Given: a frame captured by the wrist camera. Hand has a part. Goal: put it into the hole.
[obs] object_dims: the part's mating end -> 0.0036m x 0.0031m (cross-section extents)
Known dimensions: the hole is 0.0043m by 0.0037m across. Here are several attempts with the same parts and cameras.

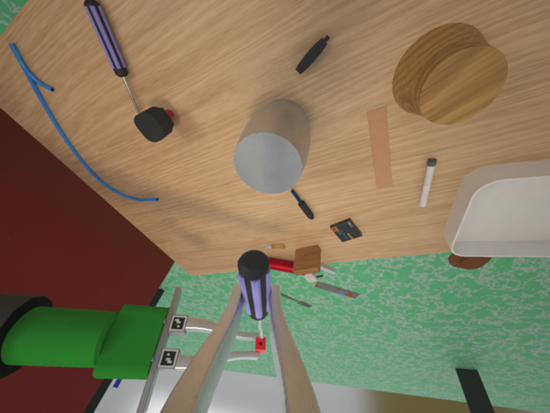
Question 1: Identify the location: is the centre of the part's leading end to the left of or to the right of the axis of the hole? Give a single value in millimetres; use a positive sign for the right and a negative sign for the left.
0

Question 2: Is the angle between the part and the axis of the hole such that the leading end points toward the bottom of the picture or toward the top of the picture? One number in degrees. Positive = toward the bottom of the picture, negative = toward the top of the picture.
0

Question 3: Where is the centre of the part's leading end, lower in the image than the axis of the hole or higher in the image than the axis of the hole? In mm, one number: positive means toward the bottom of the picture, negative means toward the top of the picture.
0
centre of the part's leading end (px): (261, 336)

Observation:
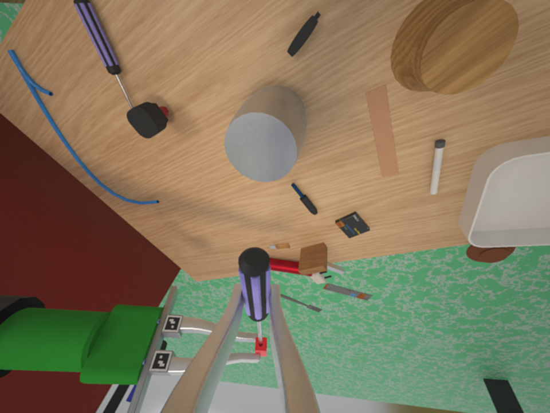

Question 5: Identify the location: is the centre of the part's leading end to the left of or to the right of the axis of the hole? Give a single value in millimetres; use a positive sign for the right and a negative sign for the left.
0

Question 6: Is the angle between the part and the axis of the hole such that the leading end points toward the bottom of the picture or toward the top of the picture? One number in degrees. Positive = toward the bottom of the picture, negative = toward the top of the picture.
0

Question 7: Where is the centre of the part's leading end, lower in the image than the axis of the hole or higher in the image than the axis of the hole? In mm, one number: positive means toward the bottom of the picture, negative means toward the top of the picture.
0
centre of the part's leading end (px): (260, 342)

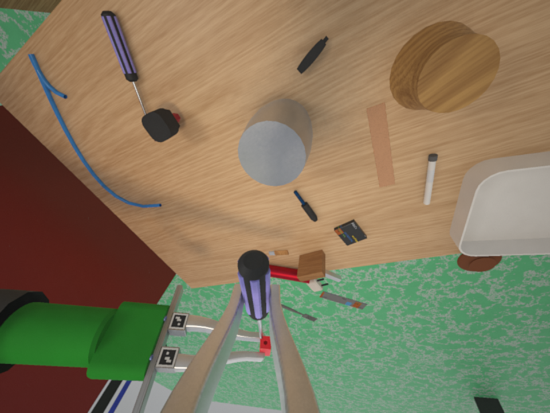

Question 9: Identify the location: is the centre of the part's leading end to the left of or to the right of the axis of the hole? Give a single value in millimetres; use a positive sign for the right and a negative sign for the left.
-5

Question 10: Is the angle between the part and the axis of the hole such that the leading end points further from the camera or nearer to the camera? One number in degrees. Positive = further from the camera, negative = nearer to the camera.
+6

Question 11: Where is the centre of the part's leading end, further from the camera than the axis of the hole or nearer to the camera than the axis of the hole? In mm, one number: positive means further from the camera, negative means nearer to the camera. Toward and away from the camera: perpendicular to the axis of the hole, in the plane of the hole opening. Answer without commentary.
+1
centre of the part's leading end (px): (261, 336)

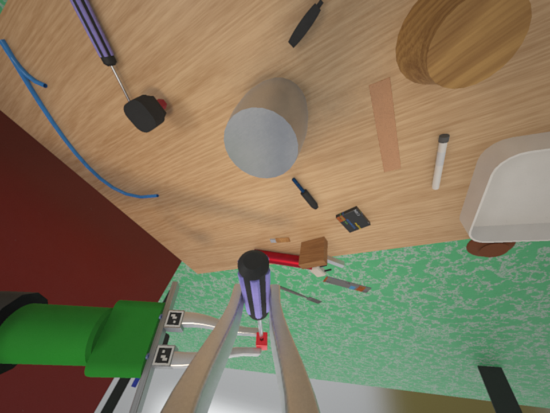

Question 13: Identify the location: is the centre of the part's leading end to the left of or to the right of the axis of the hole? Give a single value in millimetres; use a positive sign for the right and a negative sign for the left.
0

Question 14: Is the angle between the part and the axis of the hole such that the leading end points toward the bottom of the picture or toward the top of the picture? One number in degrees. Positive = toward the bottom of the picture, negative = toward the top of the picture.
0

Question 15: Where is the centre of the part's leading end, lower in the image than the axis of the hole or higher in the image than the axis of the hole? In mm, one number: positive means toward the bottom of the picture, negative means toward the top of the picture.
0
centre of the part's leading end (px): (261, 336)

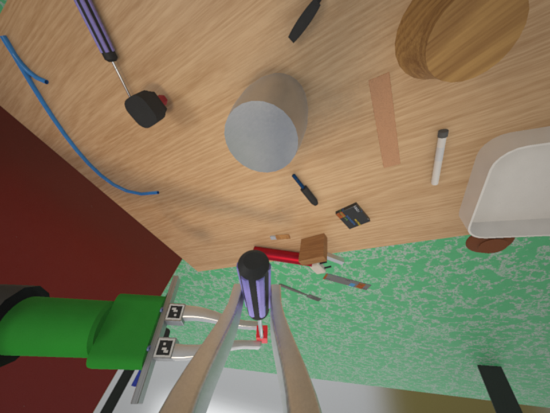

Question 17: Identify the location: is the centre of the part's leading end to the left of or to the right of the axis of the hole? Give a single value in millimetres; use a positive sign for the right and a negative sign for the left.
0

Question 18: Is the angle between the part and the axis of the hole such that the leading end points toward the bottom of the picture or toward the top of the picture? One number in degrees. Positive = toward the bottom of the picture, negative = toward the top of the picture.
0

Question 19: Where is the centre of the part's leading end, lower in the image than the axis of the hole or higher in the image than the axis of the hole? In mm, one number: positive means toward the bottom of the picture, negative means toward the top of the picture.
+6
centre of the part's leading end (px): (261, 336)

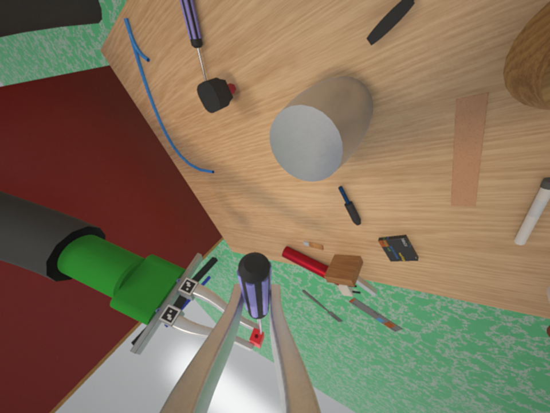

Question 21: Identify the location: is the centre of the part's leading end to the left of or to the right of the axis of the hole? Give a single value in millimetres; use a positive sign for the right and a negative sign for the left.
+4

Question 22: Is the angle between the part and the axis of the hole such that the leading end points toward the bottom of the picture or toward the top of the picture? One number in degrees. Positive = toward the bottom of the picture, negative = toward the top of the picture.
0

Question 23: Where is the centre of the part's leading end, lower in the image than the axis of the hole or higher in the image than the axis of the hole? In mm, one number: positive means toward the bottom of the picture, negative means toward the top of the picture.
-2
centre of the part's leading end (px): (260, 332)

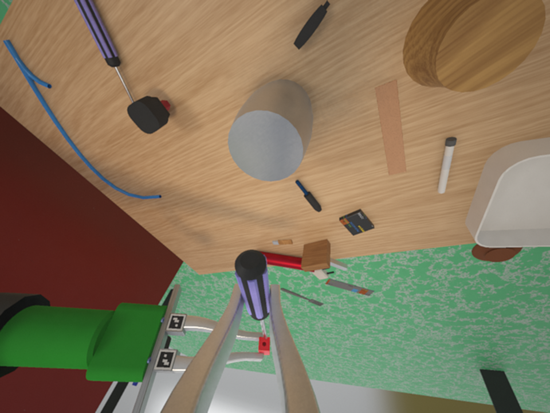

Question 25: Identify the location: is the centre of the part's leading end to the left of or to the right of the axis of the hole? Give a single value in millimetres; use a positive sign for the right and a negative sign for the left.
+1

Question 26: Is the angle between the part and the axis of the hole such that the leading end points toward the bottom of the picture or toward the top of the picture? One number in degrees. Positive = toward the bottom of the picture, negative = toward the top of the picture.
0

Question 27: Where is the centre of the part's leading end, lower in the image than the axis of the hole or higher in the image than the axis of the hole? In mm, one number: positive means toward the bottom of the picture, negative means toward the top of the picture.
-4
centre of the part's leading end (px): (265, 337)

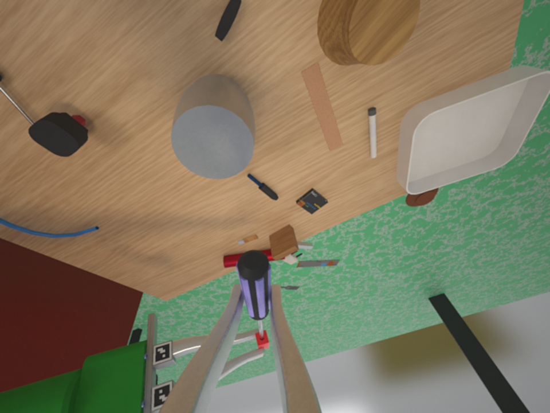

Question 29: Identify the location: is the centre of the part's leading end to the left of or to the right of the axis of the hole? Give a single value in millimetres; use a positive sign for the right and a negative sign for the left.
0

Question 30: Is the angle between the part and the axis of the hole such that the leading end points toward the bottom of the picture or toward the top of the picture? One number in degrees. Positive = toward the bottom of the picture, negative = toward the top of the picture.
0

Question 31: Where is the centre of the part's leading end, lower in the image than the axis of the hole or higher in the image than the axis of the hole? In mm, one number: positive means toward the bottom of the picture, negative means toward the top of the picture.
0
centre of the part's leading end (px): (261, 336)
